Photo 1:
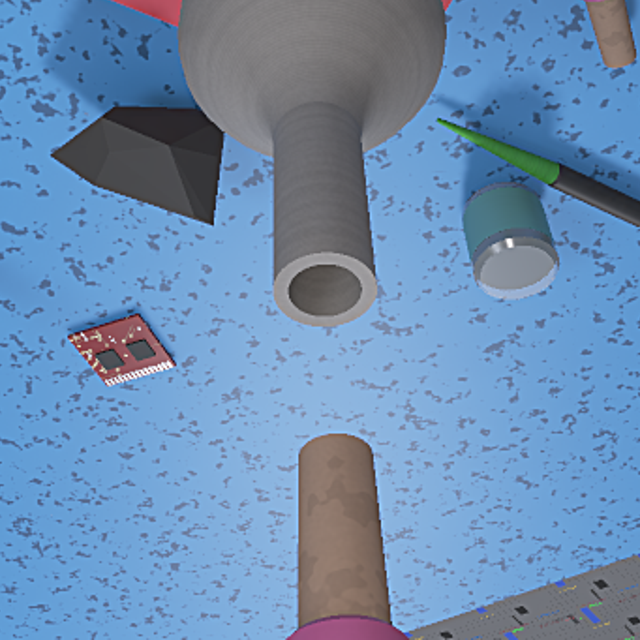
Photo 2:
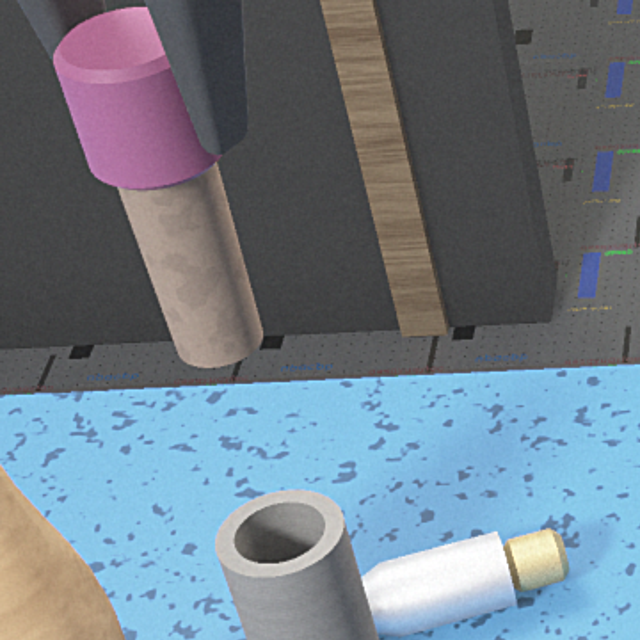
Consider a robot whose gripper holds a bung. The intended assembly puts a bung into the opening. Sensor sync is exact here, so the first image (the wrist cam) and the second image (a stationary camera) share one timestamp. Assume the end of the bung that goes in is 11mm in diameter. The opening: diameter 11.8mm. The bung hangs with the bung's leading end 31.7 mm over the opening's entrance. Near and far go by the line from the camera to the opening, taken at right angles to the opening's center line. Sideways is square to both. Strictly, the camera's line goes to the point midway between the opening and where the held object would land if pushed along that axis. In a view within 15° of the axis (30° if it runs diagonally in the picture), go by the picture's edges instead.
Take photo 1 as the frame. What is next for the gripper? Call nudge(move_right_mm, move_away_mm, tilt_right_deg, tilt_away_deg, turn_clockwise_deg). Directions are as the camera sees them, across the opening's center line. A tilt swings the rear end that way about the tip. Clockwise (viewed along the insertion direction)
nudge(-0.3, 0.0, 0, 0, 0)
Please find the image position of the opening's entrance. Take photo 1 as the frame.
(325, 291)
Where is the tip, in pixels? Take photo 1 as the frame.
(335, 456)
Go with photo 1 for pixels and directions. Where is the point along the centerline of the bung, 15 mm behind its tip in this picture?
(341, 556)
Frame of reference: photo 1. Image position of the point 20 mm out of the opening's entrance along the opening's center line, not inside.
(330, 389)
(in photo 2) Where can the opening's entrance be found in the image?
(279, 532)
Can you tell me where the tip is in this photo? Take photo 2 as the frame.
(220, 341)
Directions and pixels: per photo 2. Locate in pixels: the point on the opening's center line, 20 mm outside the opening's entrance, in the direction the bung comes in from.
(242, 415)
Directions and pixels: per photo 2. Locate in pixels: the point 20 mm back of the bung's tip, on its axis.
(176, 202)
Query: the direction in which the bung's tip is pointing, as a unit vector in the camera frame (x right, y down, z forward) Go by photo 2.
[0.05, 0.75, 0.66]
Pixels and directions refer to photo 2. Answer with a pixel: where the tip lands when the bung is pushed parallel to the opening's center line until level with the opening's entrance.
(281, 533)
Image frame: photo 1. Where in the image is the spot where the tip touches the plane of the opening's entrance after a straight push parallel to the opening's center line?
(326, 290)
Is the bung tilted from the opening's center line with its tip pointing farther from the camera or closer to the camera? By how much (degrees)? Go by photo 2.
0.0°
